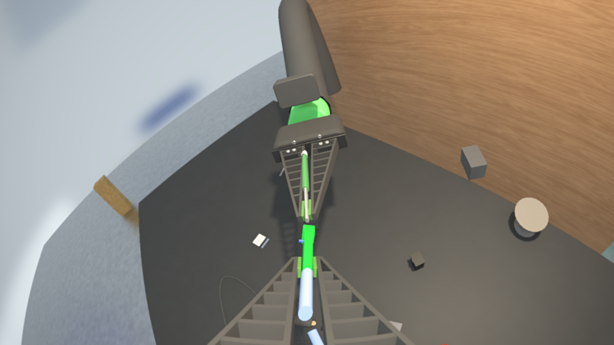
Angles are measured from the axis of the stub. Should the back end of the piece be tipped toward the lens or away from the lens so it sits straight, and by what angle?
Away from the lens, 16°

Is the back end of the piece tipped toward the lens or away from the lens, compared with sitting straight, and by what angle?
Toward the lens, 16°

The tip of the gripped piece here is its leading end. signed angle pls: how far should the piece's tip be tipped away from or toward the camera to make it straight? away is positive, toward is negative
-16°

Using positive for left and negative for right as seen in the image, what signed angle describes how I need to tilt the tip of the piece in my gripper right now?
2°

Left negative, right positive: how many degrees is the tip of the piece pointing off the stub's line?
2°

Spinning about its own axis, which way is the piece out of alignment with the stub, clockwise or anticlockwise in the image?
It's out clockwise.

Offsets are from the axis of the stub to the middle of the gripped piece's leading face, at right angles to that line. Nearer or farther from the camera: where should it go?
nearer

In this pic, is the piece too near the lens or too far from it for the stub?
Too far

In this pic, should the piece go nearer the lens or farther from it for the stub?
Nearer
